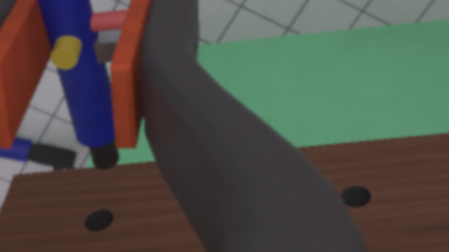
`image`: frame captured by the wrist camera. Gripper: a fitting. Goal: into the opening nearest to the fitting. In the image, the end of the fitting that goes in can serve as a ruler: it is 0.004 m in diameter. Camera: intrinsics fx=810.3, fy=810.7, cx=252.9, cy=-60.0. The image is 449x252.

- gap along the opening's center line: 11.5 mm
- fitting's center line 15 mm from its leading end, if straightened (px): (85, 77)
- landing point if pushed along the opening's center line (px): (121, 218)

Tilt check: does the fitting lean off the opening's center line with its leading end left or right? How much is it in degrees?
0 degrees
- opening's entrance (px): (99, 220)
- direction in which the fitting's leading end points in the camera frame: [0.12, 0.88, 0.45]

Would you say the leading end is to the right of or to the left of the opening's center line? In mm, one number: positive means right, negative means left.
3.3

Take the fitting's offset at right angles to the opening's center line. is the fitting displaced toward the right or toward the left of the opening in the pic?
toward the right
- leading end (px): (106, 160)
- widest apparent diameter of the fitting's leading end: 28 px
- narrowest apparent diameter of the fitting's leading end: 18 px
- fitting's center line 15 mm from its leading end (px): (84, 78)
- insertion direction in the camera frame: [0.12, 0.89, 0.44]
